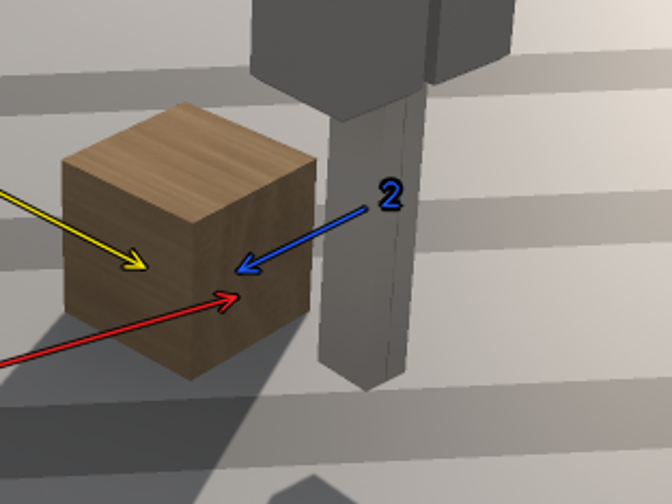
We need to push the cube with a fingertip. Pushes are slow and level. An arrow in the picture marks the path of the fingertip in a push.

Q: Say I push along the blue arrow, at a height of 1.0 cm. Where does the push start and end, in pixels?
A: From (364, 208) to (239, 271)

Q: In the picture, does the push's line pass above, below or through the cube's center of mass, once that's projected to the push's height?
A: Below it

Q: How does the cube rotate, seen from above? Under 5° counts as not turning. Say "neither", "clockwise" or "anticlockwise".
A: clockwise
